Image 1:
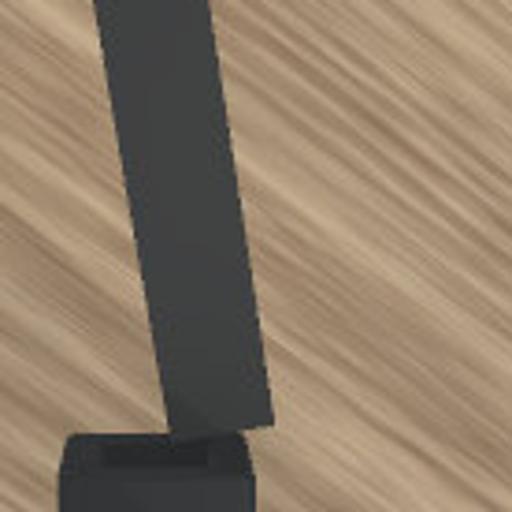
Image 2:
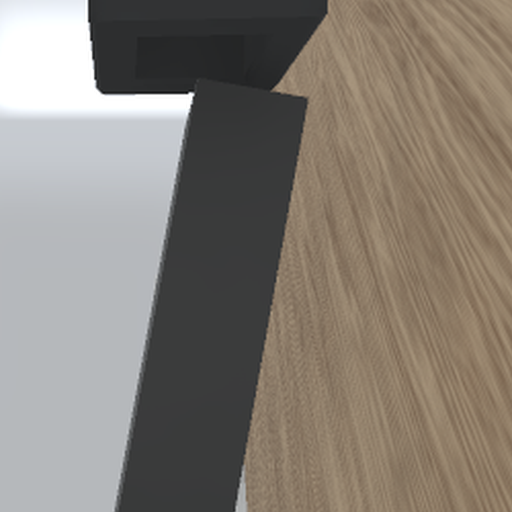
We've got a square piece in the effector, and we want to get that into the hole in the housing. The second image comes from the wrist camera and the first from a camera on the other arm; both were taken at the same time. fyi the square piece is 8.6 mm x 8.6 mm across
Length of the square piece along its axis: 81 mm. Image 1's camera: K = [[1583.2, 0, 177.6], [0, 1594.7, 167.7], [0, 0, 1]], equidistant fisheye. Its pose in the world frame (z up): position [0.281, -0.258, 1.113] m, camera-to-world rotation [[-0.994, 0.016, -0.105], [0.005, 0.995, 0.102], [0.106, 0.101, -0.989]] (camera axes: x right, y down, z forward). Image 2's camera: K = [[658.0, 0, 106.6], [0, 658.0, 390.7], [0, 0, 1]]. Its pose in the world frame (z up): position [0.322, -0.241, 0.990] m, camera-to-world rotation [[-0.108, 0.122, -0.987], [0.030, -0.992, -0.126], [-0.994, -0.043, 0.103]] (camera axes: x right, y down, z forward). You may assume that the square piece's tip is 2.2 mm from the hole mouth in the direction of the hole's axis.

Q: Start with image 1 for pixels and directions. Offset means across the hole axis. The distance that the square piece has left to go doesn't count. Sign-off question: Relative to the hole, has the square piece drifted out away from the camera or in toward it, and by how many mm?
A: Out away from the camera, 5 mm
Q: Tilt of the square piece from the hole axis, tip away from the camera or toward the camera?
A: Away
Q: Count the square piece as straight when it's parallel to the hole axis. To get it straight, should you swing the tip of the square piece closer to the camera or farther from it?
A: closer
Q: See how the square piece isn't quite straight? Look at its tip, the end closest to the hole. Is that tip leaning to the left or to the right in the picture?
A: Right
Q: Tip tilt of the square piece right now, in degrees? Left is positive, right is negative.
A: -8.6°
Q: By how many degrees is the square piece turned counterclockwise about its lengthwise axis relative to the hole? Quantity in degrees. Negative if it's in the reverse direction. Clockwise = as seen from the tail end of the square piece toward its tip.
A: 0.0
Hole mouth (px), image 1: [155, 452]
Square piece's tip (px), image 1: [220, 413]
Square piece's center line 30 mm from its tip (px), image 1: [161, 61]
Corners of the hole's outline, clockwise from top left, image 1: [103, 440], [208, 439], [212, 465], [99, 466]
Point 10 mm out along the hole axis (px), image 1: [154, 330]
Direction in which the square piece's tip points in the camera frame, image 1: [0.16, 0.95, 0.25]
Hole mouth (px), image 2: [195, 61]
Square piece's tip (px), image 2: [242, 113]
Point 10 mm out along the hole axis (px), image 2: [195, 199]
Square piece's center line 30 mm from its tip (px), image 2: [177, 470]
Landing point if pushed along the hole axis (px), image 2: [242, 85]
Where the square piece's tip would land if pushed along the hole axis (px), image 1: [220, 439]
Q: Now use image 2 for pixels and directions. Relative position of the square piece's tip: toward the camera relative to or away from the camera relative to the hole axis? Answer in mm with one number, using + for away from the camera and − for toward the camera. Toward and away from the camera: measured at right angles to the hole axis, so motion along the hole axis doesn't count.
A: 6
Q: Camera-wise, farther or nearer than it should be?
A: Farther
